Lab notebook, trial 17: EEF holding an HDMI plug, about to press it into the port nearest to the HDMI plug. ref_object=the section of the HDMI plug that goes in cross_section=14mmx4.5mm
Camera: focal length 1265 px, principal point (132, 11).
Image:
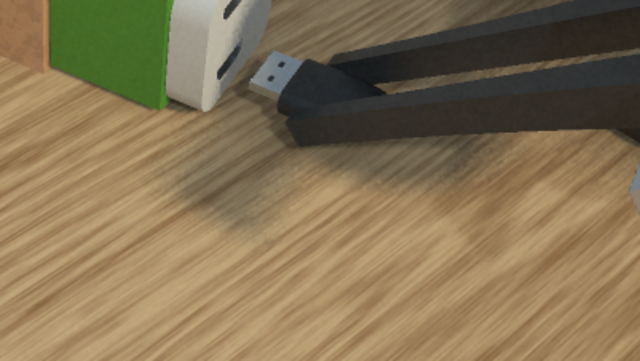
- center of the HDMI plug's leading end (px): (260, 72)
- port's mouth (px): (229, 61)
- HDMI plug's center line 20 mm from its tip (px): (332, 100)
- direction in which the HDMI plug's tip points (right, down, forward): [-0.86, -0.34, 0.39]
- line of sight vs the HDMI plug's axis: 74 degrees
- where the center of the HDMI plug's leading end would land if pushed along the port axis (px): (229, 59)
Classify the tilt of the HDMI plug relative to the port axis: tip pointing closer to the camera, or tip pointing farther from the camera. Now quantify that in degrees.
farther, 2 degrees
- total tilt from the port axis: 2 degrees
